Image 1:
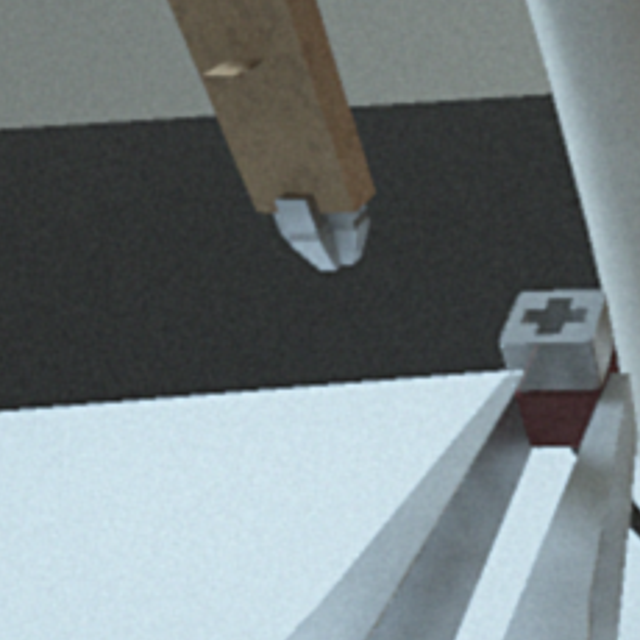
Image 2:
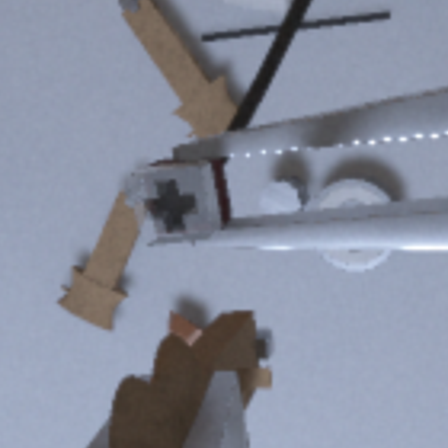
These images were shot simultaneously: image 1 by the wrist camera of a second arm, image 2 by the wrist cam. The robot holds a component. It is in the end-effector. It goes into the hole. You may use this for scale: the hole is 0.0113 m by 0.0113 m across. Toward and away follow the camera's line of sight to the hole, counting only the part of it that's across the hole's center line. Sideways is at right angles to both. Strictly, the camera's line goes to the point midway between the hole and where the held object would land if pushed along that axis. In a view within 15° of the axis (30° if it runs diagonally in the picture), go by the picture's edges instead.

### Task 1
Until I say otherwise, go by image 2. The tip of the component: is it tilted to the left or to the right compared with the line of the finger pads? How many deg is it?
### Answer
0°
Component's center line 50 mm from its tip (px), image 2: (190, 418)
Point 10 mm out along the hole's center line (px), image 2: (159, 214)
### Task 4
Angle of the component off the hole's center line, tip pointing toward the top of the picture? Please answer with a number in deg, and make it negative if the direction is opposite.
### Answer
-1
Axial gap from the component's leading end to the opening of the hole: 22 mm
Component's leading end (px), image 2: (250, 333)
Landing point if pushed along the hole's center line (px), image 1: (384, 378)
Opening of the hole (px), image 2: (170, 206)
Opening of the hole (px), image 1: (554, 315)
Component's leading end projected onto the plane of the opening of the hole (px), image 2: (266, 306)
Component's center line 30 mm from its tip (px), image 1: (262, 51)
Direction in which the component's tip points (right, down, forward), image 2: [0.01, -0.31, 0.95]
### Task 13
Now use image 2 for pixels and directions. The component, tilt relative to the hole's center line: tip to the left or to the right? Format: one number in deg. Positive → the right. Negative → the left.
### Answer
1
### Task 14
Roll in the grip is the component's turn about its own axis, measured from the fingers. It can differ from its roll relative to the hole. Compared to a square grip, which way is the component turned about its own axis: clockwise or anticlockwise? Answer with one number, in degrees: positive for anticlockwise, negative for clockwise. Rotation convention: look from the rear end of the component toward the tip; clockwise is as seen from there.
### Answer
0
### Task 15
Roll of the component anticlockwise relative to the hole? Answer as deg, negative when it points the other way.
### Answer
-4
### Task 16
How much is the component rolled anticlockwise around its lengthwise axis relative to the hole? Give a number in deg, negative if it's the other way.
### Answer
-4
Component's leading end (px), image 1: (337, 259)
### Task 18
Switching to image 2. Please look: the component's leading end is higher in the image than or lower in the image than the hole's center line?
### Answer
Lower
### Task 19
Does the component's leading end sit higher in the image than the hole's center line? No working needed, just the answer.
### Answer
No
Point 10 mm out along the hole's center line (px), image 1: (543, 266)
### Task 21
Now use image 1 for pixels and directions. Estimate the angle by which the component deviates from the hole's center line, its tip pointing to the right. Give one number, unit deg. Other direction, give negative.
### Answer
-1
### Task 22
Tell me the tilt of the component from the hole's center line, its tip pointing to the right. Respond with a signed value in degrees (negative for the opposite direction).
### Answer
-1
